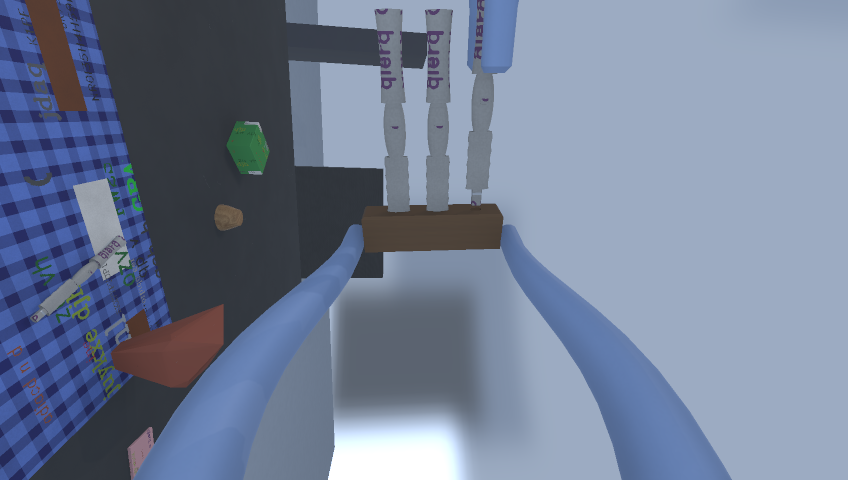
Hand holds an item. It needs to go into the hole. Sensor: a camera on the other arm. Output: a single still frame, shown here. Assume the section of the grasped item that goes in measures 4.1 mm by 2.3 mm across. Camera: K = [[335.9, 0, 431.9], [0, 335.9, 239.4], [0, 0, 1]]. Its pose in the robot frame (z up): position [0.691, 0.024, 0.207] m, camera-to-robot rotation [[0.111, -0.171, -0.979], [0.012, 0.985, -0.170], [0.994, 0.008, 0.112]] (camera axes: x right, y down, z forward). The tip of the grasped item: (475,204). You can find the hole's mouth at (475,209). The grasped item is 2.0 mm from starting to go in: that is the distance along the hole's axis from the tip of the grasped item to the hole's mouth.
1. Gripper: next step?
It's lined up and straight, so guide it straight in.
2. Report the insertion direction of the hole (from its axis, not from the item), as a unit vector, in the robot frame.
[-0.62, 0.78, 0.06]
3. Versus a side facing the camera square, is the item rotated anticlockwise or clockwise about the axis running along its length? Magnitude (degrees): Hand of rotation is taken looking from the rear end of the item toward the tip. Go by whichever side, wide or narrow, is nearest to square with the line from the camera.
Hard to tell from this view: probably between 3° anticlockwise and 51° anticlockwise. I'd look again from closer, or from another side.
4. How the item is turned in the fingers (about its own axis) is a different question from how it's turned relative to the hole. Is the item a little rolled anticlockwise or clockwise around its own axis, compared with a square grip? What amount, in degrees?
Hard to tell from this view: somewhere between 37° clockwise and 11° anticlockwise. I'd look again from closer, or from another side.
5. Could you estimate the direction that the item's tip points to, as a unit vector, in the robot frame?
[-0.62, 0.78, 0.06]
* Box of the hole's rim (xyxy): [470, 207, 480, 210]
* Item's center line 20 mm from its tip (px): (478,156)
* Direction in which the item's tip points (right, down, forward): [0.00, 0.88, 0.48]
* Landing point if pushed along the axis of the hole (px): (475,209)
